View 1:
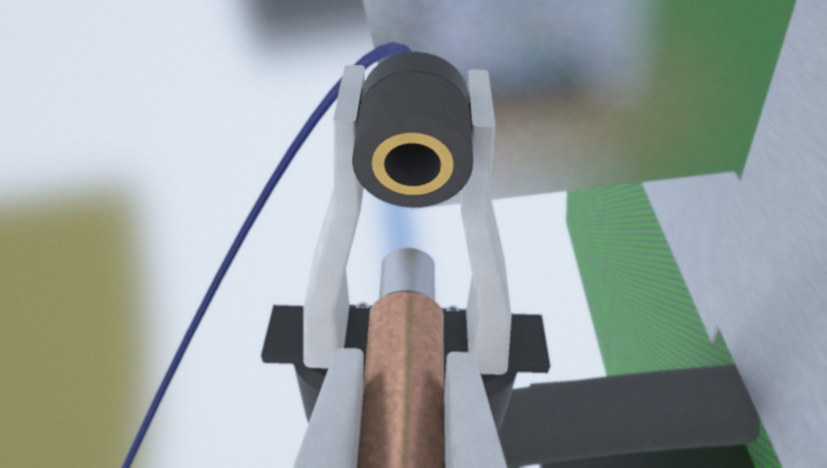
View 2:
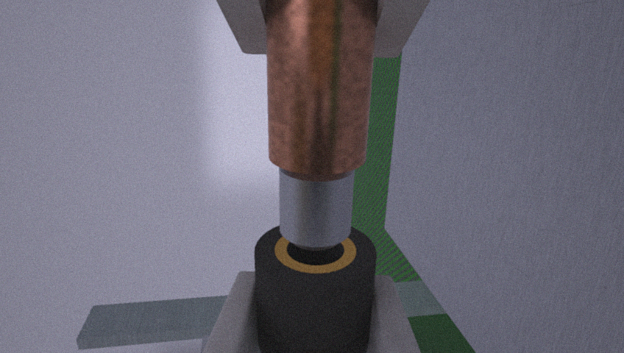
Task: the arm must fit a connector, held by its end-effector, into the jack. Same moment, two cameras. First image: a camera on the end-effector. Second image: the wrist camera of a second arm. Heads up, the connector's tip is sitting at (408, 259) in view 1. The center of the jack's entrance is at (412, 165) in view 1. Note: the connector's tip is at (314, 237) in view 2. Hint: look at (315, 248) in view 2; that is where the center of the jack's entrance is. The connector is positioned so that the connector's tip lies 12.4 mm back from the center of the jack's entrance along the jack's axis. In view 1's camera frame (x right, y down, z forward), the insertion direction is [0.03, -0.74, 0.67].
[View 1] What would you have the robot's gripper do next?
Shift the connector 15.7 mm toward the camera. Then guide it straight in.
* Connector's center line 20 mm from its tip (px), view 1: (405, 340)
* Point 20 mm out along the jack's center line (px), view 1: (409, 237)
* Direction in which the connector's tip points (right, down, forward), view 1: [0.02, -0.74, 0.67]
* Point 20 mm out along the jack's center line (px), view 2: (317, 158)
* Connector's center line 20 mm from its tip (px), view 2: (318, 116)
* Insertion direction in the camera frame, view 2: [-0.02, 0.92, 0.39]
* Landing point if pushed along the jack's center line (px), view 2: (313, 298)
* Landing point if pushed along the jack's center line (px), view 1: (410, 217)
